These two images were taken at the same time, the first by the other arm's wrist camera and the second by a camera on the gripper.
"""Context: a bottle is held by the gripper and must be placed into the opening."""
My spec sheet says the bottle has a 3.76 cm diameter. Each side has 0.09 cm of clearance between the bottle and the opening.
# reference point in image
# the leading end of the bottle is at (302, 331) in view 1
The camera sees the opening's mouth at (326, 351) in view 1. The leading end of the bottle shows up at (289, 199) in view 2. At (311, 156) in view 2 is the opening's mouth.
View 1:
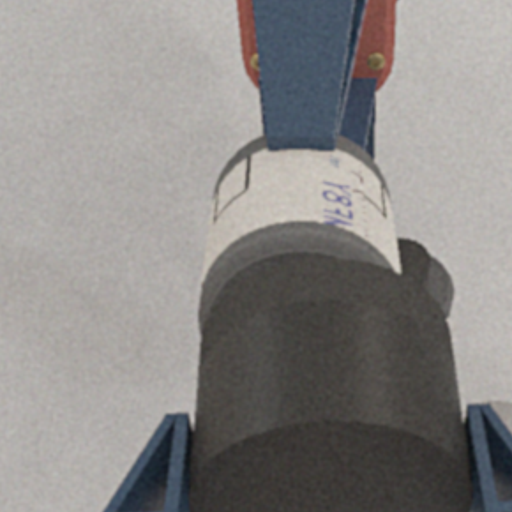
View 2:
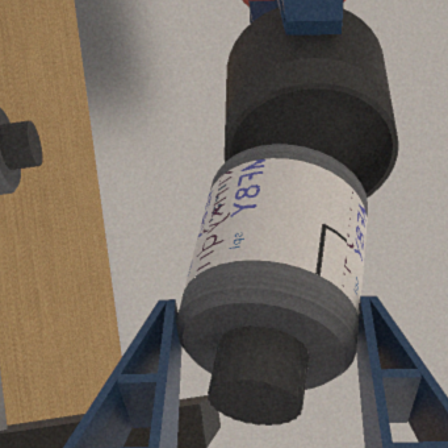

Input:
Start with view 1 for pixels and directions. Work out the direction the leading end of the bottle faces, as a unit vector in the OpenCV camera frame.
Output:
[0.03, 0.70, -0.71]
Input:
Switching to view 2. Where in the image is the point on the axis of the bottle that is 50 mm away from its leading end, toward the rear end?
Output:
(258, 381)
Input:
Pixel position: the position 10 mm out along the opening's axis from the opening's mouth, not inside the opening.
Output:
(313, 186)
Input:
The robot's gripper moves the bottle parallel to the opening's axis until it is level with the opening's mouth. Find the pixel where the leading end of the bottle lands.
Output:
(288, 170)
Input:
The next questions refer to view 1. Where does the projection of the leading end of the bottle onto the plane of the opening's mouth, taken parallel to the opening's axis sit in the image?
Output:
(302, 373)
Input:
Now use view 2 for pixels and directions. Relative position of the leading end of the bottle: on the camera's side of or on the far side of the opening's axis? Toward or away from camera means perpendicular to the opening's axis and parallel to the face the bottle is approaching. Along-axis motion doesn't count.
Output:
far side
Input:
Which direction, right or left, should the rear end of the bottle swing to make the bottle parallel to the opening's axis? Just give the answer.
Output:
right
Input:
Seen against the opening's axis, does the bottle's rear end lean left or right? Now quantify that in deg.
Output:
left, 9°
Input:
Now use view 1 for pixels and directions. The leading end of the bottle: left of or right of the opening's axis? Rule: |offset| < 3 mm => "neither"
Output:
left
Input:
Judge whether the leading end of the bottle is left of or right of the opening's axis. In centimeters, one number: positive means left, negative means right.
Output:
0.41
